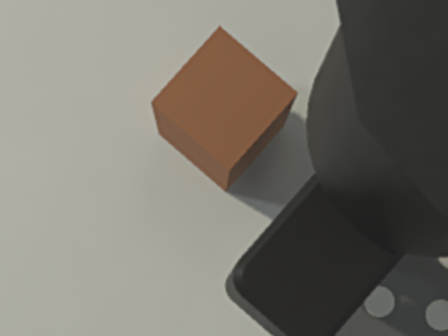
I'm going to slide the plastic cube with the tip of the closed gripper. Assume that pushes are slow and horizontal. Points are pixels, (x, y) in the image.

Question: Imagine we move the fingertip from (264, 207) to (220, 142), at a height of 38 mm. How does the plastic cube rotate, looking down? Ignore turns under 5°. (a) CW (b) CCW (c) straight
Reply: a
